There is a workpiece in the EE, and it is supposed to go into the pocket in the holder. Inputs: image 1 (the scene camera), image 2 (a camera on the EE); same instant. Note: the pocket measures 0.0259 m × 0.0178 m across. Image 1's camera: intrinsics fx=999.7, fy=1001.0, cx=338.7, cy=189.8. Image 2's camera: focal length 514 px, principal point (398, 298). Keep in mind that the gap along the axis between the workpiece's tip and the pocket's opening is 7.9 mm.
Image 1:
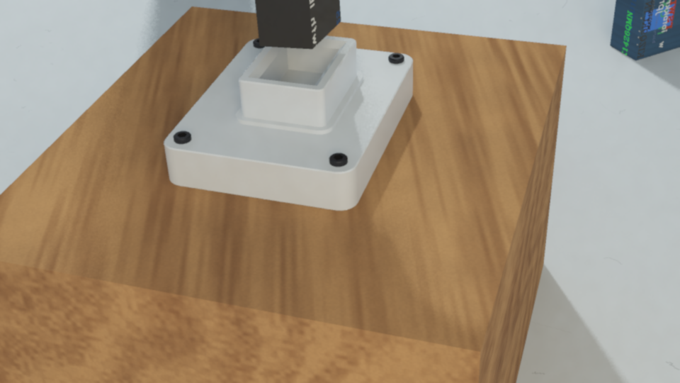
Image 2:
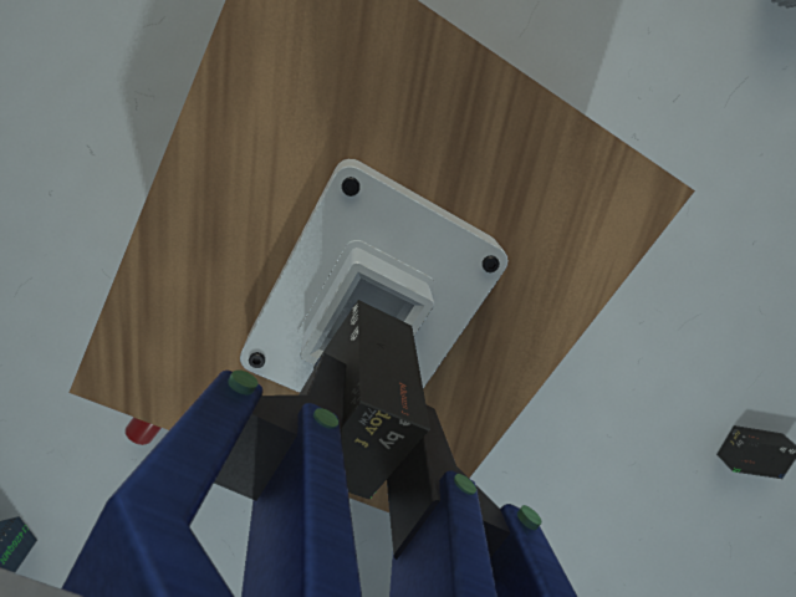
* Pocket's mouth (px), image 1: (298, 58)
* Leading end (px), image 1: (301, 34)
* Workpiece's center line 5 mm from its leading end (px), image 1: (300, 18)
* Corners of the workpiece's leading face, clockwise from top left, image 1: (259, 46), (290, 19), (341, 22), (313, 49)
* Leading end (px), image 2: (362, 345)
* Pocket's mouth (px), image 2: (366, 330)
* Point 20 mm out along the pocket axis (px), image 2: (367, 366)
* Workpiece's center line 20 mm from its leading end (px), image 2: (363, 394)
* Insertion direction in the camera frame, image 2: [-0.07, -0.40, 0.91]
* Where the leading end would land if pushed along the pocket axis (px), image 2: (361, 332)
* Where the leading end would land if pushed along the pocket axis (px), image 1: (302, 57)
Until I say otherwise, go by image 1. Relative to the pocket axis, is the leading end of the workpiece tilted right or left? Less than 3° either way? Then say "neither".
neither
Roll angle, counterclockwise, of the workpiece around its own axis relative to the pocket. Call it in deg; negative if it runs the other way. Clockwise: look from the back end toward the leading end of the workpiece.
-1
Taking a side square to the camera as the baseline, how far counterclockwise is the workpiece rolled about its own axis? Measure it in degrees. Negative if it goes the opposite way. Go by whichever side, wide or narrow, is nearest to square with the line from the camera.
-23
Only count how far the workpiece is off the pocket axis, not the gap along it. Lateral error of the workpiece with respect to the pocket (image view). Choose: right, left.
Right
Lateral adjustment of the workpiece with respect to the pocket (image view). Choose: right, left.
Left
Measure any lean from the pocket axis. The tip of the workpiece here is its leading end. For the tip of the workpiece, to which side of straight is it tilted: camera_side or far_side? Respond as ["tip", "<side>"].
["tip", "camera_side"]
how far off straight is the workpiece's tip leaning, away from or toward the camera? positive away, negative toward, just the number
-7°
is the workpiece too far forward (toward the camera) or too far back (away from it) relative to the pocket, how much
too far back, 0.6 mm
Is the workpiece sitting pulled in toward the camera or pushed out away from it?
Pushed out away from the camera, 0.6 mm.
